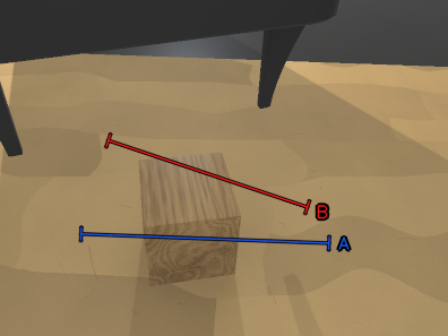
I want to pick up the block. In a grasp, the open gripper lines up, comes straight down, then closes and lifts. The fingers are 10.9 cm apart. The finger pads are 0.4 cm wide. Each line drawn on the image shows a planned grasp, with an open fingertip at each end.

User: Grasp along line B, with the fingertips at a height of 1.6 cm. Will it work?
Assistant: No
